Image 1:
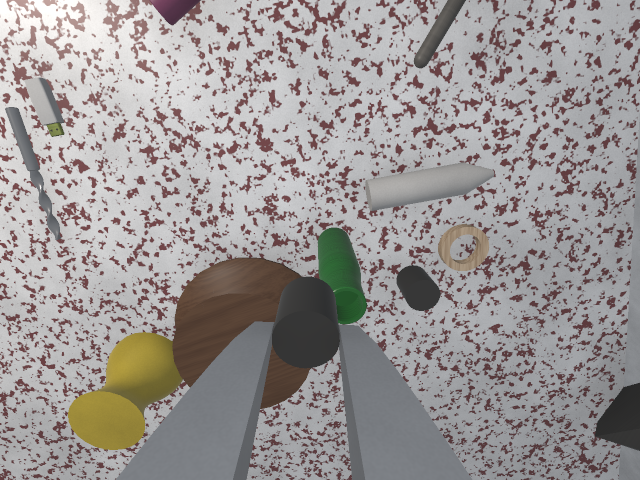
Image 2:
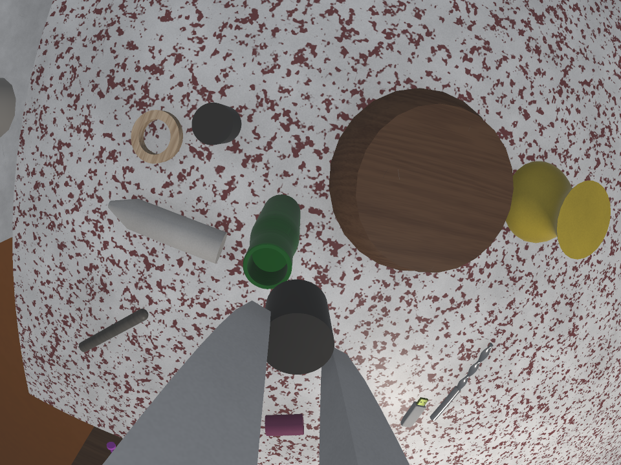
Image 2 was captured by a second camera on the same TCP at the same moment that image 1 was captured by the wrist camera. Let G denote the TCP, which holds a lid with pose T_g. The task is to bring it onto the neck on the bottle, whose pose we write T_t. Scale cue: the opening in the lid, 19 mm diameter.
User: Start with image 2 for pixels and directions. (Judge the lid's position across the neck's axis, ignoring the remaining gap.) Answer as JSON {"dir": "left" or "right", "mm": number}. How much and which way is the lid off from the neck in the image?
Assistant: {"dir": "right", "mm": 12.8}
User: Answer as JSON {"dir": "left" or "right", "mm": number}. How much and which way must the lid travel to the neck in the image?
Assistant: {"dir": "left", "mm": 12.8}
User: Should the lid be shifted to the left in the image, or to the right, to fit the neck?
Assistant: It should be shifted to the left.
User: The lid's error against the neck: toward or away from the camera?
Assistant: Away
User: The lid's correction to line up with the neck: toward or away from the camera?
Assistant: Toward
